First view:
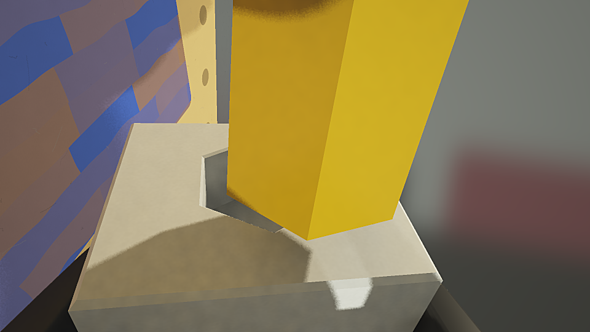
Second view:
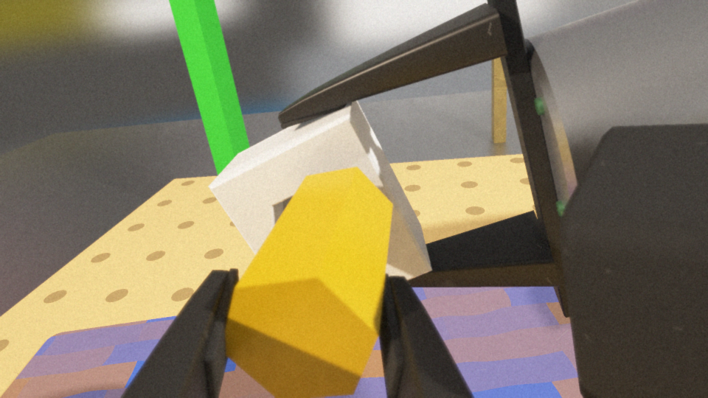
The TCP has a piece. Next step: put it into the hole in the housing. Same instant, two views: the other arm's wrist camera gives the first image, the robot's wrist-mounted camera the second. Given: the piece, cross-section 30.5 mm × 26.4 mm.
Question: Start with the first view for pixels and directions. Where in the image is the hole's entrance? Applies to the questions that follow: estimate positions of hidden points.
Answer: (266, 177)

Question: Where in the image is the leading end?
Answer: (311, 179)

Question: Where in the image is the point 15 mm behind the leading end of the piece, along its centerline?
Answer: (325, 100)

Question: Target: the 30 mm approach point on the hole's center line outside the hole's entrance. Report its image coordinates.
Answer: (276, 42)

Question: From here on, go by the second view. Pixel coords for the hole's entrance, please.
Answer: (314, 230)

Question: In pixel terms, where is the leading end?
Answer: (342, 212)

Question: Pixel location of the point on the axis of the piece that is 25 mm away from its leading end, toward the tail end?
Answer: (327, 255)

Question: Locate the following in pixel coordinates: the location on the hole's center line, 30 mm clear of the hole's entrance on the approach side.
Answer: (301, 281)

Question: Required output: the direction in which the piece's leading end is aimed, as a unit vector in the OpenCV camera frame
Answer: [0.13, -0.40, 0.91]

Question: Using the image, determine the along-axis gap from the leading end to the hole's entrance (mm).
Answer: 11.2

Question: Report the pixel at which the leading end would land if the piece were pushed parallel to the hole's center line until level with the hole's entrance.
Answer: (344, 197)

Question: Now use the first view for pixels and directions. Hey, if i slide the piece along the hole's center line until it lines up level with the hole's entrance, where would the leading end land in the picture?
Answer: (303, 223)

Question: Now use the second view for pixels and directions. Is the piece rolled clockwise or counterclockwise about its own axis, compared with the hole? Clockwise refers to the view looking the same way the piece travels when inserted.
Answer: clockwise

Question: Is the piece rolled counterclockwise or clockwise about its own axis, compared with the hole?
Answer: clockwise

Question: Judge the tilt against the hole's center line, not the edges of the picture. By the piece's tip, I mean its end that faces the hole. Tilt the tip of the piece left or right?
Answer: Left

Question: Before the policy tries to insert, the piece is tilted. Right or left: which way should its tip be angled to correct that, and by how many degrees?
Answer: Left, 5 degrees

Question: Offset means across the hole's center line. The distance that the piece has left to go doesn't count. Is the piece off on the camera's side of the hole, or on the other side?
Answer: the camera's side

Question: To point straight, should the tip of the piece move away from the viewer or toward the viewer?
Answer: away

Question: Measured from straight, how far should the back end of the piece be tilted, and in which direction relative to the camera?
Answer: 2°, toward the camera

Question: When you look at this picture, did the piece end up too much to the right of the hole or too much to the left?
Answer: right

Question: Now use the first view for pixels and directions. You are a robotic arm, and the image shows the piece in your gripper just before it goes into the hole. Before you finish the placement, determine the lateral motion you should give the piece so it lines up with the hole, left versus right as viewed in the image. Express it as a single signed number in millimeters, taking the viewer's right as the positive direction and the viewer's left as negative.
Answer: -8.8 mm

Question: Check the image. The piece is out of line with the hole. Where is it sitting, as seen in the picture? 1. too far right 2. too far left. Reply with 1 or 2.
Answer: 1

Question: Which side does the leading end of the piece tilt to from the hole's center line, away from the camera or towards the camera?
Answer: towards

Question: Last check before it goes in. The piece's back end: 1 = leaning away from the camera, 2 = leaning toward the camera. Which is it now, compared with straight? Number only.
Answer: 1

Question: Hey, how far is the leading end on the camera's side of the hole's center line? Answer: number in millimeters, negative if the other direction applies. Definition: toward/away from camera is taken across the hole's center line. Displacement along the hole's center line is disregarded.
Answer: +12.6
